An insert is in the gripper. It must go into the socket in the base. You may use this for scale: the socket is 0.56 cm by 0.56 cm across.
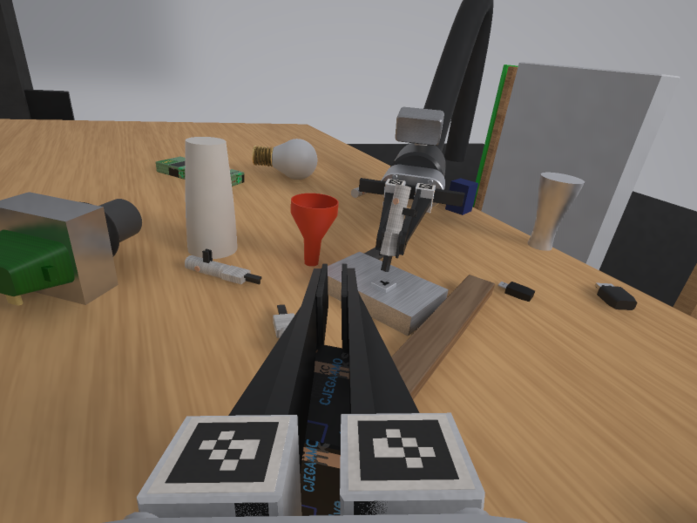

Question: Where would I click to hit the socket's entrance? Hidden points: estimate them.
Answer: (383,282)
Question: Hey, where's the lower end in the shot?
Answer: (384,271)
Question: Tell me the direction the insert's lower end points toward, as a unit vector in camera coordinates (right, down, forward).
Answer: [-0.21, 0.97, 0.13]
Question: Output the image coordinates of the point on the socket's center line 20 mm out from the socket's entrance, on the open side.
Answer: (387,257)
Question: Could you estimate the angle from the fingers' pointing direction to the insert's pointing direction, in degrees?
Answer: 67 degrees
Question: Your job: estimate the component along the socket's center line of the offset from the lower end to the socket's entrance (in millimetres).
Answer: 3.6 mm
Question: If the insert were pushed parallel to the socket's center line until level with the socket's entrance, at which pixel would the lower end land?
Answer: (383,275)
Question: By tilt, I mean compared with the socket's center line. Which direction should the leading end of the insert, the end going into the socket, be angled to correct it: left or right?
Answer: right
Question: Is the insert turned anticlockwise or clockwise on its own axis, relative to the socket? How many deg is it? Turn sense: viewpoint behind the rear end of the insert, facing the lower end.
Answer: Unclear from this view: somewhere between 12 degrees clockwise and 53 degrees anticlockwise. I'd look again from closer, or from another side.
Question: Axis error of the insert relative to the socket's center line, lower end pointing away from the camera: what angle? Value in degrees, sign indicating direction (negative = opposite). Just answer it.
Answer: -21
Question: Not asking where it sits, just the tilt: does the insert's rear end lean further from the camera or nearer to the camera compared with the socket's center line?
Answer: further
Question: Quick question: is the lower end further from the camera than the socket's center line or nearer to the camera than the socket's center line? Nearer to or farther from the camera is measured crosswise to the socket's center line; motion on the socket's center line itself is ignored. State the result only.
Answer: further
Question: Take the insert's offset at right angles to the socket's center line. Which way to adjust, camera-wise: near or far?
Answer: Near.
